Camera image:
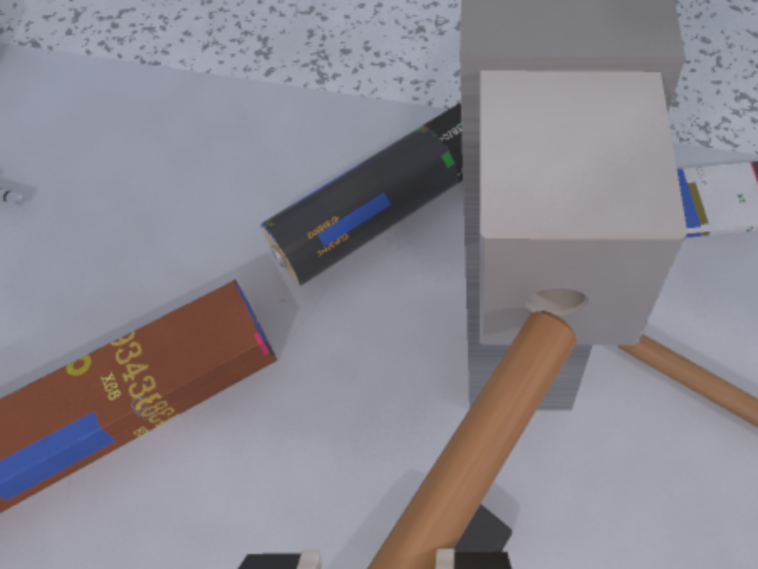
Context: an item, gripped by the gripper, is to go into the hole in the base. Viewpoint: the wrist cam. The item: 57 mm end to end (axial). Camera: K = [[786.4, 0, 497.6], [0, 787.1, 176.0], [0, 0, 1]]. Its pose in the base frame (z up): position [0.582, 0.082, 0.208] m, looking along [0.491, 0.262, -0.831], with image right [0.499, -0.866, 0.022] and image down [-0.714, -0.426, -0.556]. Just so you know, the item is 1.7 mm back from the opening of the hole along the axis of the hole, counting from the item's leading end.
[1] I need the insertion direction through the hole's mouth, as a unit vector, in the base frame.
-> [0.86, 0.51, 0.00]
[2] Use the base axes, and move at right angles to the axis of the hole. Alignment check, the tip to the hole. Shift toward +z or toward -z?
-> +z
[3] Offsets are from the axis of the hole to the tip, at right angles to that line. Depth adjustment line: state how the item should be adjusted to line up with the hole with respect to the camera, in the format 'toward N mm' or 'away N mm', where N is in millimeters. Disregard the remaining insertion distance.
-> toward 2 mm
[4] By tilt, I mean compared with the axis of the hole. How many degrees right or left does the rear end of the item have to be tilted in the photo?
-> 33° right.
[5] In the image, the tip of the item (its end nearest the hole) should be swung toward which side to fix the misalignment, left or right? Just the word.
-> left
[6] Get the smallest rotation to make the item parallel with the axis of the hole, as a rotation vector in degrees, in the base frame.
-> [-1, 2, 33]
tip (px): (556, 323)
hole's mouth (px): (556, 302)
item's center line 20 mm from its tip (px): (469, 464)
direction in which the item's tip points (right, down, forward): [0.53, -0.72, 0.44]
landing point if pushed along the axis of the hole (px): (555, 311)
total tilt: 33°
